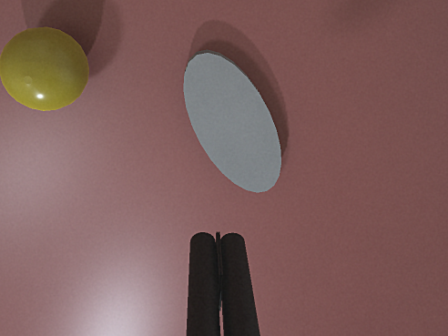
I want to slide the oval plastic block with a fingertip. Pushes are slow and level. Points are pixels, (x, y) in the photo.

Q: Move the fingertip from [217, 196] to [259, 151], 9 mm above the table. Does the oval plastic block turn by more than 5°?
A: Yes
